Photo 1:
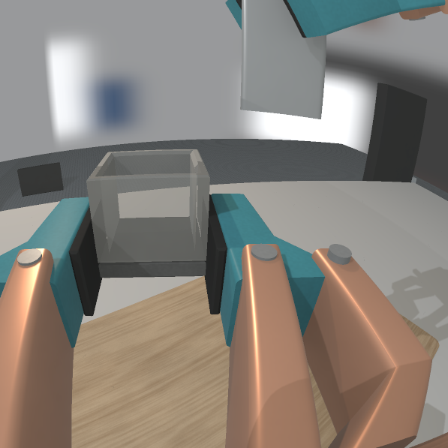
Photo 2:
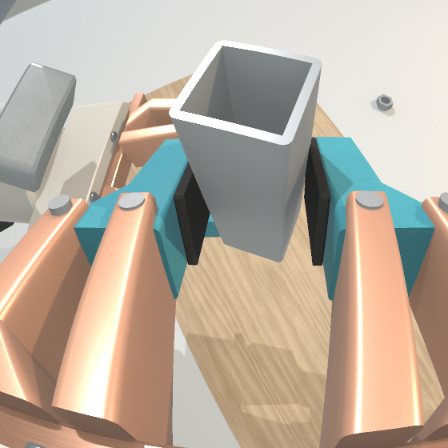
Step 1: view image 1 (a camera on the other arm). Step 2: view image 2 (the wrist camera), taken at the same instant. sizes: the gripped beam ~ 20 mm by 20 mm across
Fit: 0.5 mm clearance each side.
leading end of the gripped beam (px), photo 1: (278,110)
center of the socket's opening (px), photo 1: (150,160)
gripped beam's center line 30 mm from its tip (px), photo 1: (281,3)
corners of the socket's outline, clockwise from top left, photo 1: (114,153), (190,150), (196,172), (99,175)
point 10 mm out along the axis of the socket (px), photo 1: (148,121)
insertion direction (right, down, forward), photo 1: [0.02, 0.83, 0.56]
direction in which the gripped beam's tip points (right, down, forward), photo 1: [0.02, 0.83, 0.56]
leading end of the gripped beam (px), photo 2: (261,224)
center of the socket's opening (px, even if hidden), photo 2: (251,156)
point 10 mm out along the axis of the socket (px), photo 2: (250,141)
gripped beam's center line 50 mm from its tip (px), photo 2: (252,124)
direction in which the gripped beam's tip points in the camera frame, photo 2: [0.03, 0.40, 0.92]
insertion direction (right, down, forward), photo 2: [0.03, 0.40, 0.92]
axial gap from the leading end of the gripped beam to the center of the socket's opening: 12.9 mm
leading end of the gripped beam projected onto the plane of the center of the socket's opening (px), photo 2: (263,238)
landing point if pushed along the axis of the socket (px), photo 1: (274,155)

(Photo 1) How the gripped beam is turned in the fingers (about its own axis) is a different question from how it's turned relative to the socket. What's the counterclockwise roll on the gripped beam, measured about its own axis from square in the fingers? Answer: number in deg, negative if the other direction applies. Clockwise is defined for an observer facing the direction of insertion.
-19.0

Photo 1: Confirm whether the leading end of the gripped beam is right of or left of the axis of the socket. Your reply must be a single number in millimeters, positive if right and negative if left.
32.3

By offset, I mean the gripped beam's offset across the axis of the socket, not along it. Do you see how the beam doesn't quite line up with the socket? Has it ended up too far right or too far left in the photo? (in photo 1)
It's ended up too far right.

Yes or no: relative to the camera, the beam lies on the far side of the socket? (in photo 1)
Yes

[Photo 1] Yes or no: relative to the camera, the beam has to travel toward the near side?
Yes

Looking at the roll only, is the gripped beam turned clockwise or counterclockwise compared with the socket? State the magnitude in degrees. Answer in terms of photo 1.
clockwise, 14.7°

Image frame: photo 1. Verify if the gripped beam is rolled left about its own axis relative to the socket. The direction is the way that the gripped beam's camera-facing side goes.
yes

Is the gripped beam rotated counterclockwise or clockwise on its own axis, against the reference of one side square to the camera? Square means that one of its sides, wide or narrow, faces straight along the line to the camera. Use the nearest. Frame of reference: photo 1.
counterclockwise
